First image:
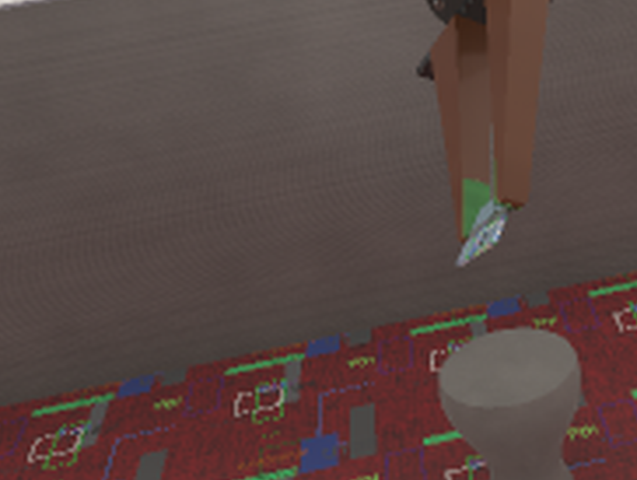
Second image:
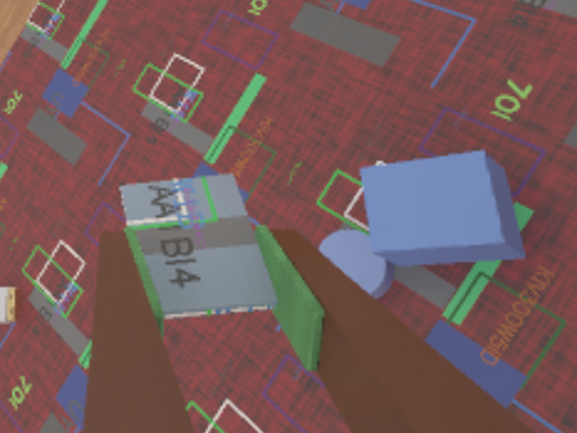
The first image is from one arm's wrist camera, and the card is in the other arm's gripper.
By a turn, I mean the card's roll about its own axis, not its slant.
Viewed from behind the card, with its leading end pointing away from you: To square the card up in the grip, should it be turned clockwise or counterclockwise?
clockwise
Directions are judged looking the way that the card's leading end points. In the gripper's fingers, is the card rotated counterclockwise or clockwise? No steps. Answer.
counterclockwise
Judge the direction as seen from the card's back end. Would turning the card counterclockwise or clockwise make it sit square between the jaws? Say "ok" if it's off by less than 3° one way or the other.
clockwise
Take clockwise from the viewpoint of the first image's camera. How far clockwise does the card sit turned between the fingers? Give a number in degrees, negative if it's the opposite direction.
+8.0
